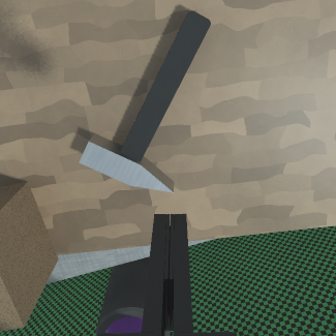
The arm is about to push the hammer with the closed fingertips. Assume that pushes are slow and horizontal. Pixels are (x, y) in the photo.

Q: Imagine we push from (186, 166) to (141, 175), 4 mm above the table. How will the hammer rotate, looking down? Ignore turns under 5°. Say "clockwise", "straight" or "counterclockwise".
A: clockwise
